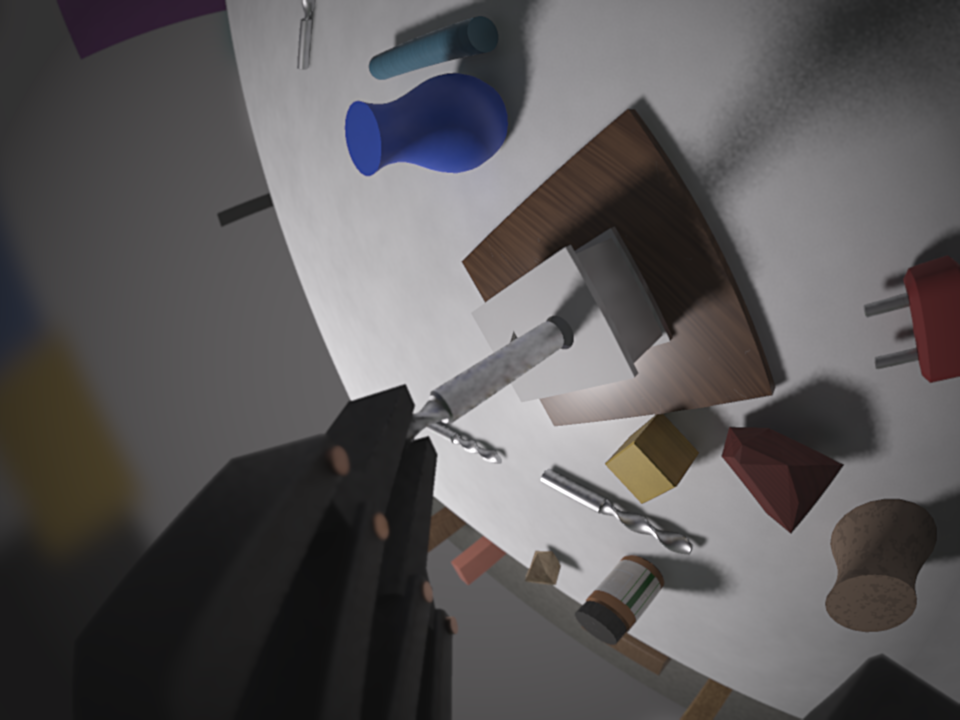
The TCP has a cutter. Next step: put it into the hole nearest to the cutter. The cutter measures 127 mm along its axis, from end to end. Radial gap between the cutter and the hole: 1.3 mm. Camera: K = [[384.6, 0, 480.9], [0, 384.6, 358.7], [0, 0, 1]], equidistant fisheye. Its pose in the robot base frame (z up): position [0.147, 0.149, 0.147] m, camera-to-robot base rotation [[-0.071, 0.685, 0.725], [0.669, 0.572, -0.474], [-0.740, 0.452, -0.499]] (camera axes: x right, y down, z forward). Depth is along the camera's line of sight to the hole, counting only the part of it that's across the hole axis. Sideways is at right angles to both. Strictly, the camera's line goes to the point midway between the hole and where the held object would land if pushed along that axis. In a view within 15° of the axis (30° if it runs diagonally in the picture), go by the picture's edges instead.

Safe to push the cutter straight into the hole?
Yes. It's lined up and straight, so push it straight in.
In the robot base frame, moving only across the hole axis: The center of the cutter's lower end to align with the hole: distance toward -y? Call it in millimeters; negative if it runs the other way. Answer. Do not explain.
-0.4
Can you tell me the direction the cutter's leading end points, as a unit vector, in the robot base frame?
[0.00, 0.00, -1.00]
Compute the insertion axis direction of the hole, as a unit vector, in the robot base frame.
[0.00, 0.00, -1.00]
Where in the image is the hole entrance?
x=559, y=332
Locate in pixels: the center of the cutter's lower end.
x=553, y=334
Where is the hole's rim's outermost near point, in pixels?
x=569, y=325
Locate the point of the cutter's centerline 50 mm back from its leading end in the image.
x=455, y=398
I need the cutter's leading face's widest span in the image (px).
25 px
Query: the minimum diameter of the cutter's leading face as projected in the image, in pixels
16 px
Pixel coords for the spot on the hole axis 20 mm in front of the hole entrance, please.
x=526, y=354
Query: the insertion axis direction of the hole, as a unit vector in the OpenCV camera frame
[0.74, -0.45, 0.50]
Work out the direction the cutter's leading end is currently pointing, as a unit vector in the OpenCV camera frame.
[0.74, -0.45, 0.50]
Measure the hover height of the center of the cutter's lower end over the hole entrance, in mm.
3.8 mm
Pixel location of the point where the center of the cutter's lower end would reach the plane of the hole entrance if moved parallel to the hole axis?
x=558, y=330
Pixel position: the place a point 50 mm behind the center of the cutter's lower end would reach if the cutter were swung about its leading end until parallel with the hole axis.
x=455, y=397
